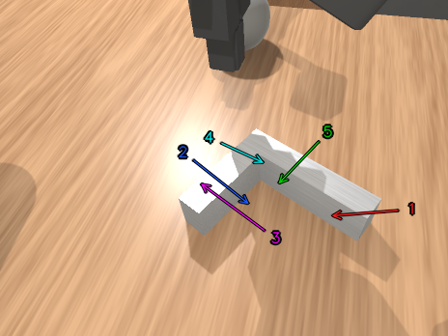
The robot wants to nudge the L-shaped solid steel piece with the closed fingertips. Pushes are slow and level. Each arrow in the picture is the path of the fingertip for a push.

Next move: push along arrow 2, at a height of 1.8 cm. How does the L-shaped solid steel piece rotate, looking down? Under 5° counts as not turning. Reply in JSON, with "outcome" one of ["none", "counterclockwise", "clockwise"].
{"outcome": "counterclockwise"}
